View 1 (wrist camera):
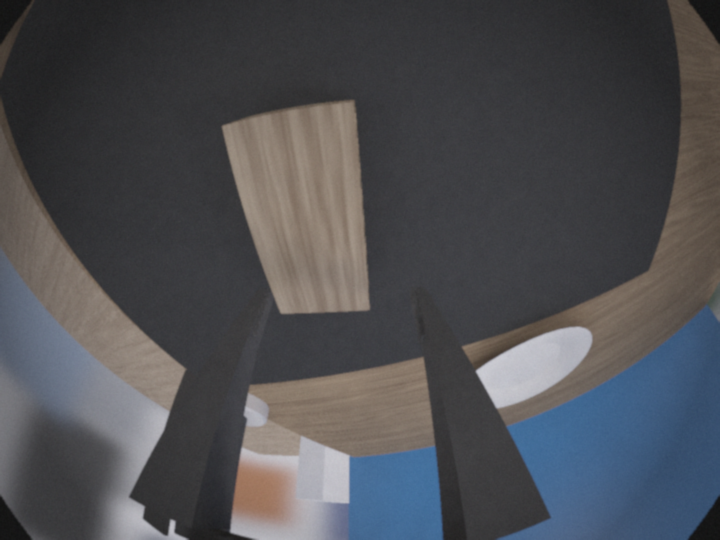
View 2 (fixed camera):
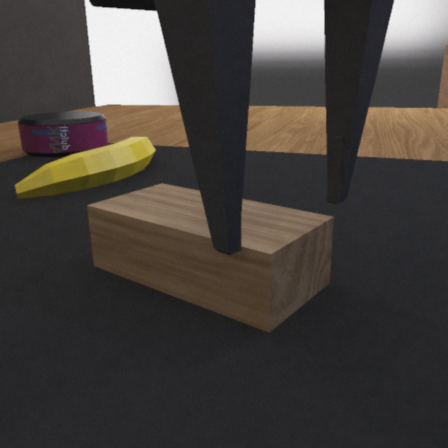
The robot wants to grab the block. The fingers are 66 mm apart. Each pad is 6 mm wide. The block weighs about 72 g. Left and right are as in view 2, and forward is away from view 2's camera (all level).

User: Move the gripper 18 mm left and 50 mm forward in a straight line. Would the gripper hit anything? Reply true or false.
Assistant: true
